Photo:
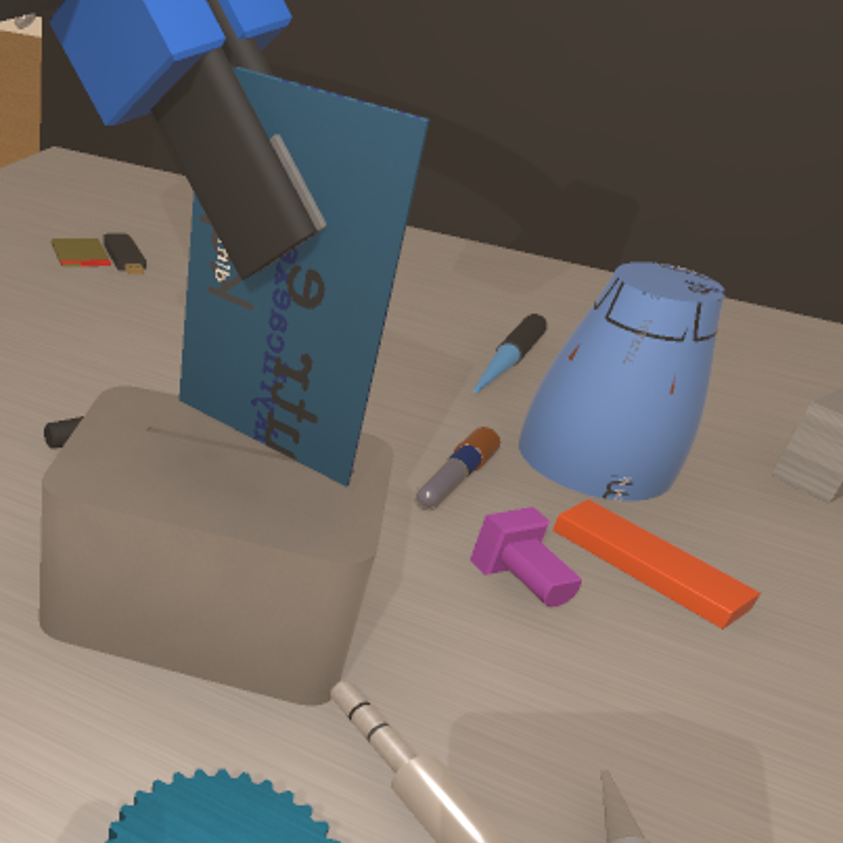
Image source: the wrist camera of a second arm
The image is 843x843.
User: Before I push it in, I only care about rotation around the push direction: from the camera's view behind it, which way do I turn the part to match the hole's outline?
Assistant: Counterclockwise
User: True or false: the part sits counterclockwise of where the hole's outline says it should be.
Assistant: False.
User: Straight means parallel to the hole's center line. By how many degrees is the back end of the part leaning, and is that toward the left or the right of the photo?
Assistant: 1.8°, toward the left.
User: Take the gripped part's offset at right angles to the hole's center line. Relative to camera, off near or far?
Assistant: Near
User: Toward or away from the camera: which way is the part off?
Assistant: Toward the camera
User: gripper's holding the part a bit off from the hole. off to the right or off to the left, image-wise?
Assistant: to the right
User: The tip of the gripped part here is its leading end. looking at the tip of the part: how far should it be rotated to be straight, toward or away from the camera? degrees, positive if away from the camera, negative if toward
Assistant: -4.7°
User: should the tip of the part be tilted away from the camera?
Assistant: no
